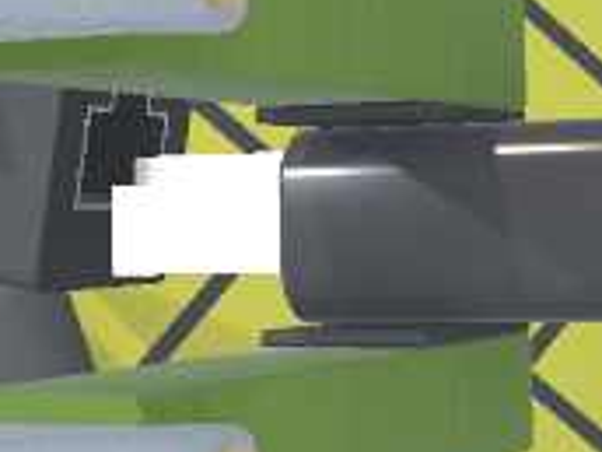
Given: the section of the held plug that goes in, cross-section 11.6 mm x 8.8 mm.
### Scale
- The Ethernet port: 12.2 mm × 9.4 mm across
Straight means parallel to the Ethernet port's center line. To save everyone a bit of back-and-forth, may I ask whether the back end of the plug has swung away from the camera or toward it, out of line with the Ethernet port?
Toward

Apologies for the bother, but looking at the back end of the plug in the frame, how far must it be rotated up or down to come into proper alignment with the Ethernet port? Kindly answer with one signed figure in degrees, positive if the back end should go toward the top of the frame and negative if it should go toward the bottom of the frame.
-10°

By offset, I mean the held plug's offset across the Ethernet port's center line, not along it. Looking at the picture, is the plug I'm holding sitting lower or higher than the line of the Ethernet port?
lower
